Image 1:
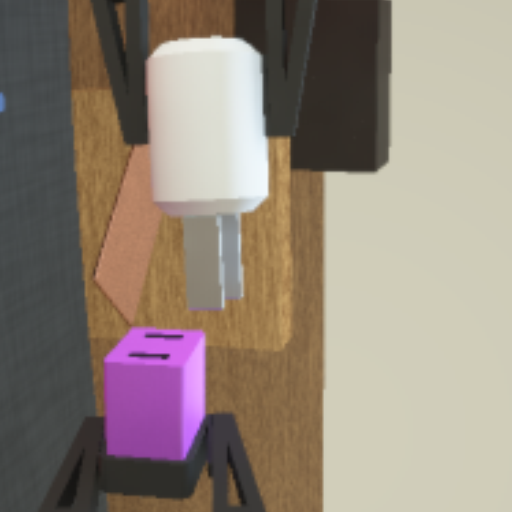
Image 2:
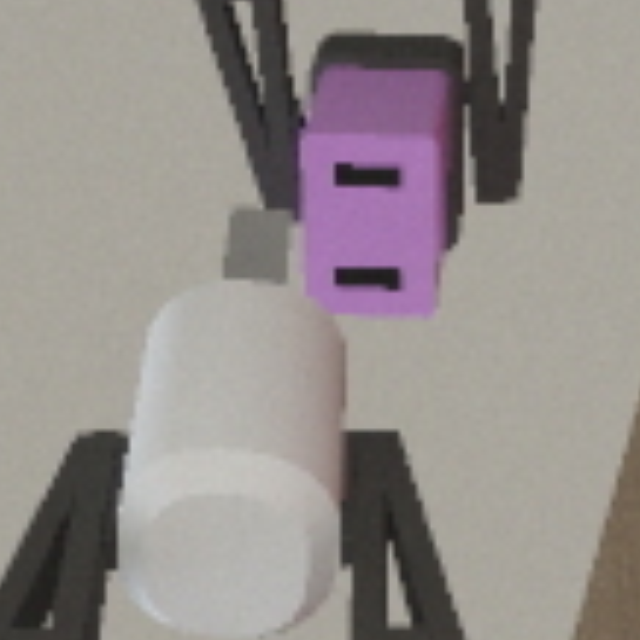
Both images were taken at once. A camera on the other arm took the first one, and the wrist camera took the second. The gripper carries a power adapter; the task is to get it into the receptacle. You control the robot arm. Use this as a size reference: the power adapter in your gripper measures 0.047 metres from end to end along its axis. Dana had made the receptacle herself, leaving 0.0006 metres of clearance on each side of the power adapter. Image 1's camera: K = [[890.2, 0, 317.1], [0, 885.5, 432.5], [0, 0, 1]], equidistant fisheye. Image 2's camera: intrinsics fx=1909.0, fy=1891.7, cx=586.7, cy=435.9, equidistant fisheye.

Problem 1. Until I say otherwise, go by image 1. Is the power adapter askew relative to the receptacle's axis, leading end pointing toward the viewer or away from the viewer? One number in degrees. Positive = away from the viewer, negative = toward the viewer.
-6
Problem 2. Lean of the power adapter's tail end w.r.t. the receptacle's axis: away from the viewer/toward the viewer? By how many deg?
6 degrees away
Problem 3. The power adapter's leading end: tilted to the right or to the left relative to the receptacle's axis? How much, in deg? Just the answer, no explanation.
4 degrees right
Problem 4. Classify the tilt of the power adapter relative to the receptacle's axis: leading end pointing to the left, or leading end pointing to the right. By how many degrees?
4 degrees right
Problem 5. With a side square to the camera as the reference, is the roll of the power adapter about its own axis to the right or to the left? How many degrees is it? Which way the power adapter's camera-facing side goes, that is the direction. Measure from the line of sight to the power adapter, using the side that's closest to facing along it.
17 degrees left
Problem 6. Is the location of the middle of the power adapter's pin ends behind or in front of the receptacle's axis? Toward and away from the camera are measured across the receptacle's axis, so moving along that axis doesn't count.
in front
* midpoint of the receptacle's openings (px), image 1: (156, 345)
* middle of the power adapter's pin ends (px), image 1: (216, 304)
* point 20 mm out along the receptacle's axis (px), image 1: (157, 239)
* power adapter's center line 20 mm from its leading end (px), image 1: (211, 194)
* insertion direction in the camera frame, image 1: [-0.06, 0.92, 0.38]
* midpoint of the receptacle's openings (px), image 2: (369, 227)
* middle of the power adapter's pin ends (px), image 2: (257, 262)
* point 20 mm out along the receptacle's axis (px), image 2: (348, 321)
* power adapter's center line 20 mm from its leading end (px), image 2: (244, 377)
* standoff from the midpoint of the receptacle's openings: 8.4 mm
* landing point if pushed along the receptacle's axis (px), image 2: (269, 225)
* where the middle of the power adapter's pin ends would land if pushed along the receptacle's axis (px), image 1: (215, 348)
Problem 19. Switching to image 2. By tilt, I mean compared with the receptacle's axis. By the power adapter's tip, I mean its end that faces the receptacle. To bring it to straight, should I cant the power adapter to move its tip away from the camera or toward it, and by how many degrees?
Tip away from the camera, 3°
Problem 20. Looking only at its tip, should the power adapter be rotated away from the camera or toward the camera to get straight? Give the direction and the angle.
Away from the camera, 3°
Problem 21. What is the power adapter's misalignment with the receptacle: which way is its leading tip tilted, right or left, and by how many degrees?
Left, 6 degrees
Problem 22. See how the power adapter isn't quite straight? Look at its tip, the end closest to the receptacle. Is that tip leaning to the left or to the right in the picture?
Left
